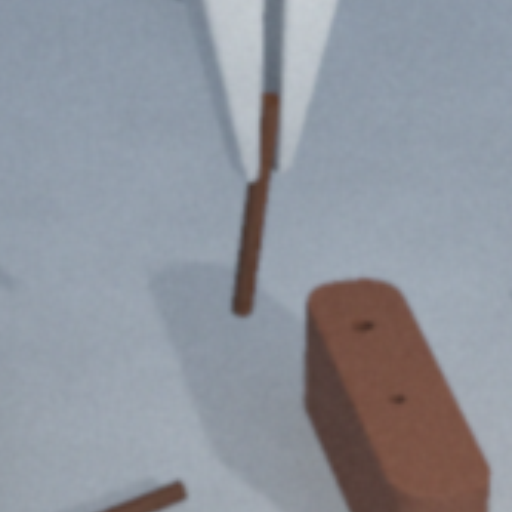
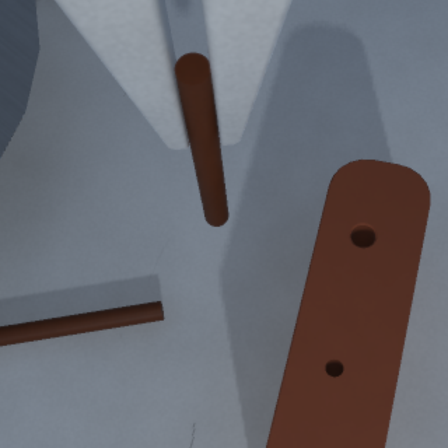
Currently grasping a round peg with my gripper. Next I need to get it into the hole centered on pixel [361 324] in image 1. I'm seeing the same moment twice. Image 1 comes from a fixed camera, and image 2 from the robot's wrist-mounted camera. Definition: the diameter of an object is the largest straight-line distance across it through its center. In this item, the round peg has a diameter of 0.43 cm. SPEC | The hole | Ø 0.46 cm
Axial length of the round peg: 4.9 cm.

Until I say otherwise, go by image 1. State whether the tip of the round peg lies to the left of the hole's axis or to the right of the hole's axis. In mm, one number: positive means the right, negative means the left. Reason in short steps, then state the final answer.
Tip at x=241, y=310, hole at x=361, y=324
Gap along the axis ≈ 11.1 mm
Pushed straight in, it lands at x=240, y=359
Its miss has a component of 119.3 px to the left
Scale that way ≈ 5.21 px/mm
Offset = 119.3 / 5.21 = 22.9 mm
Answer: -22.9

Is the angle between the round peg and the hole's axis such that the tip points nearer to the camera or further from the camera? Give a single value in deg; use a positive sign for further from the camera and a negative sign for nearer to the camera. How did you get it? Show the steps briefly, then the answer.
If it were straight, the round peg would be seen about 57° from end-on
It's seen about 52° from end-on
Its top leans 57 - 52 = 5° nearer to the camera, so its tip points further from the camera
Answer: 5

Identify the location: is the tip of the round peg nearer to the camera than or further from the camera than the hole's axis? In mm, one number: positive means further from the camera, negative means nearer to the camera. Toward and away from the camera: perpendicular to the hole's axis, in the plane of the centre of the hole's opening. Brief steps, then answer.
Image 1: tip at x=241, y=310, hole at x=361, y=324
Image 2: tip at x=216, y=215, hole at x=363, y=235
Let g be the gap along the axis, d the offset away from image 1's camera, and s the offset to the right in image 1
s ≈ -22.9 mm
In image 1 it looks 1.8 mm out along the axis: 0.84 g + 0.54 d + 0.01 s = 1.8
In image 2 it looks -0.8 mm out along the axis: 0.44 g + 0.86 d - 0.25 s = -0.8
Solving: g = 10.9 mm, d = -13.1 mm
Answer: -13.1

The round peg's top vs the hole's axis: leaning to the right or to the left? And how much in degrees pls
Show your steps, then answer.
Tip at x=241, y=310
30 mm back along its center line: x=258, y=181
If it were straight, that would be at x=244, y=173
The difference has a component of 14.6 px to the right
At about 5.46 px/mm, that's 14.6 / 5.46 = 2.7 mm
Its top leans asin(2.7 / 30) = 5° that way, so its tip points to the left
Answer: Right, 5 degrees
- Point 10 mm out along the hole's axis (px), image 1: x=363, y=280
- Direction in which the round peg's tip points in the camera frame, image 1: [-0.17, 0.82, 0.55]
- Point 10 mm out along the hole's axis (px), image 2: x=367, y=210
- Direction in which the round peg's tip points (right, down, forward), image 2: [0.03, 0.26, 0.97]
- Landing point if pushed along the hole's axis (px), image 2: x=222, y=242

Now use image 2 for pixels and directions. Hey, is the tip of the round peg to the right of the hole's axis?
No

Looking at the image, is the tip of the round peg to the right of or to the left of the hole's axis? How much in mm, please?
Left, 26.5 mm
